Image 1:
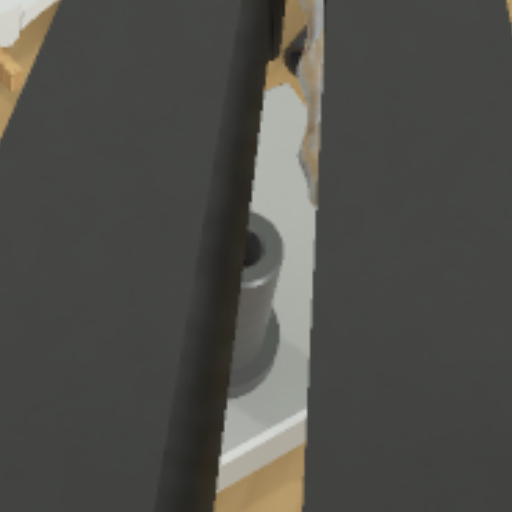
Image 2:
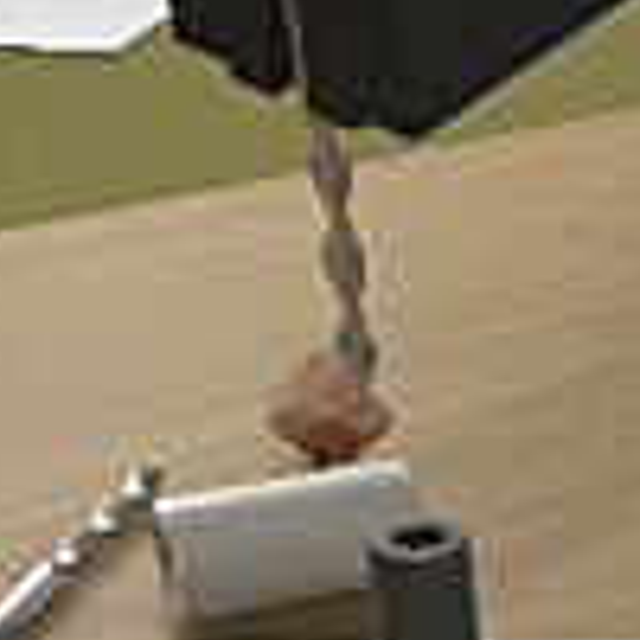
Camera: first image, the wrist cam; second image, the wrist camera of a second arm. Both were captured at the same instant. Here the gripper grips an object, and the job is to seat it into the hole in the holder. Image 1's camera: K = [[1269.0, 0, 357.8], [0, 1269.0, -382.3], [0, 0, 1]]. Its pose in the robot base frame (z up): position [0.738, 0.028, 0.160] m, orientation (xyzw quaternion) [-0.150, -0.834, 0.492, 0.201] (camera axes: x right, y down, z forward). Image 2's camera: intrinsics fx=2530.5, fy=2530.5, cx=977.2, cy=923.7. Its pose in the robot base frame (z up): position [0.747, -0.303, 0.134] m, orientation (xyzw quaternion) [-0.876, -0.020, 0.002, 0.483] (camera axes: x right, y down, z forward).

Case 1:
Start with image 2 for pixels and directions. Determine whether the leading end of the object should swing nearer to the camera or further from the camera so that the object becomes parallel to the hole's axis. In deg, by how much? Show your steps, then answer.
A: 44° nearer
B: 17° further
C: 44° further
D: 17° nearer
If it were straight, the object would be seen about 70° from end-on
It's seen about 53° from end-on
Its top leans 70 - 53 = 17° nearer to the camera, so its leading end points further from the camera
Answer: D
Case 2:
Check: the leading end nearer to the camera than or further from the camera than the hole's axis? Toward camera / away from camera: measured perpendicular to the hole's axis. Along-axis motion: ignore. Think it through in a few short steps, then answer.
Image 2: leading end at [363, 408], hole at [418, 537]
Image 1: leading end at [316, 194], hole at [241, 245]
Let g be the gap along the axis, d the offset away from image 2's camera, and s the offset to the right in image 2
s ≈ -4.1 mm
In image 2 it looks 13.6 mm out along the axis: 0.92 g + 0.39 d = 13.6
In image 1 it looks 6.8 mm out along the axis: 0.61 g - 0.52 d - 0.6 s = 6.8
Solving: g = 12.2 mm, d = 6.0 mm
Answer: Further
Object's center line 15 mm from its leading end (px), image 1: [315, 78]
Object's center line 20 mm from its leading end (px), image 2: [340, 243]
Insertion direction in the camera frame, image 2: [-0.02, 0.85, 0.53]
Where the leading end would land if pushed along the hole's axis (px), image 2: [376, 518]
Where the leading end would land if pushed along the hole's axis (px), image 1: [298, 264]
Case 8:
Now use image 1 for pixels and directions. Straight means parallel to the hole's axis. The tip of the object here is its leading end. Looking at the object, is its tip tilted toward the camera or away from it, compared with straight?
toward
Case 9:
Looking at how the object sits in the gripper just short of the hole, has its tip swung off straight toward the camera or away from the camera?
Its tip has swung 11° toward the camera.
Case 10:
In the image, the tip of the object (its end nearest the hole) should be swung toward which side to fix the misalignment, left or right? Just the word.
left
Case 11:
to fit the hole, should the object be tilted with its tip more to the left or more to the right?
left
